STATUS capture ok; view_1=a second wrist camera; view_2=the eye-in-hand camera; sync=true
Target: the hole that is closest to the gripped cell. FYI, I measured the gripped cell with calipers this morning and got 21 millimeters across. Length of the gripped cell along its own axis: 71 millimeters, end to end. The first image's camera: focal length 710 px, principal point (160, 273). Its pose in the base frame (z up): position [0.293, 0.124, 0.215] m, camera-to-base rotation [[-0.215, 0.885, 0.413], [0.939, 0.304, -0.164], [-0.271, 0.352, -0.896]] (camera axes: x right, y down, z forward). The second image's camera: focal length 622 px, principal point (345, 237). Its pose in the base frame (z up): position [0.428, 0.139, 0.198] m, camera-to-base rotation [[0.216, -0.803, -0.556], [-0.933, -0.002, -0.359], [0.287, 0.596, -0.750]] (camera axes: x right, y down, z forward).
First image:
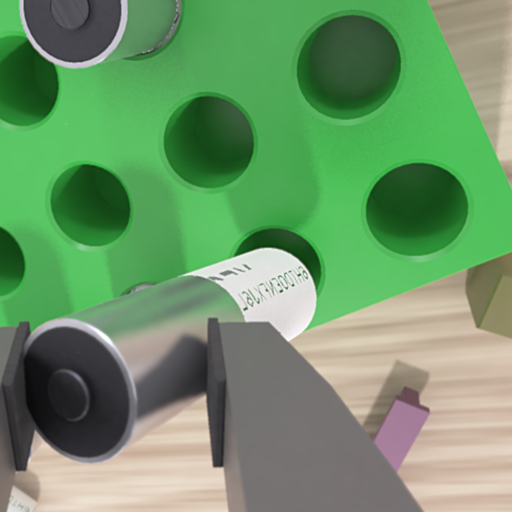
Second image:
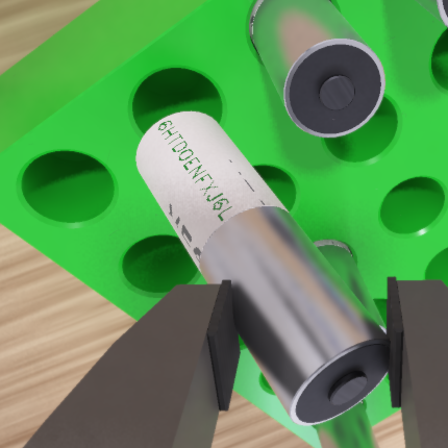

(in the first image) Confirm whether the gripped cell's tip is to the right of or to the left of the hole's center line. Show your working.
Tip at (271, 294), hole at (275, 272)
Gap along the axis ≈ 17.2 mm
Pushed straight in, it lands at (280, 267)
Its miss has a component of 3.3 px to the right
Scale that way ≈ 4.16 px/mm
Offset = 3.3 / 4.16 = 0.8 mm
Final answer: Right
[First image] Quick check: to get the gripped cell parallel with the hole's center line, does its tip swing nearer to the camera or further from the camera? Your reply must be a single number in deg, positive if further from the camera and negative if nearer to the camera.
-4
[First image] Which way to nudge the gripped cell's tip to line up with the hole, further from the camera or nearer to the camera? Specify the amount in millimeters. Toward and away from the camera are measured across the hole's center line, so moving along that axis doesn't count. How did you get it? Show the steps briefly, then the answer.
The first image: tip at (271, 294), hole at (275, 272)
The second image: tip at (181, 150), hole at (178, 111)
Let g be the gap along the axis, d the offset away from the first image's camera, and s the offset to the right in the first image
s ≈ 0.8 mm
In the first image it looks 5.0 mm out along the axis: 0.37 g + 0.93 d - 0.01 s = 5.0
In the second image it looks 8.7 mm out along the axis: 0.44 g - 0.87 d - 0.23 s = 8.7
Solving: g = 17.3 mm, d = -1.5 mm
Final answer: Further, 1.5 mm
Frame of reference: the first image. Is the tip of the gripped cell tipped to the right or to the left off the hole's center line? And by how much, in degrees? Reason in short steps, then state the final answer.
Tip at (271, 294)
50 mm back along its center line: (149, 354)
If it were straight, that would be at (229, 414)
The difference has a component of 95.5 px to the left
At about 6.26 px/mm, that's 95.5 / 6.26 = 15.3 mm
Its tail end leans asin(15.3 / 50) = 18° that way, so its tip points to the right
Final answer: Right, 18°
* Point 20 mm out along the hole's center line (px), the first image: (263, 304)
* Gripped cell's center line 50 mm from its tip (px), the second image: (287, 301)
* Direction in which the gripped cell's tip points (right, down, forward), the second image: [-0.54, -0.63, 0.56]
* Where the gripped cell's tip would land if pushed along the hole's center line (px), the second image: (174, 116)
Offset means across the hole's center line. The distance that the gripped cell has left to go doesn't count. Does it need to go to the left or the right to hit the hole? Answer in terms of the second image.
right
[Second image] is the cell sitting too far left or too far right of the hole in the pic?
too far left
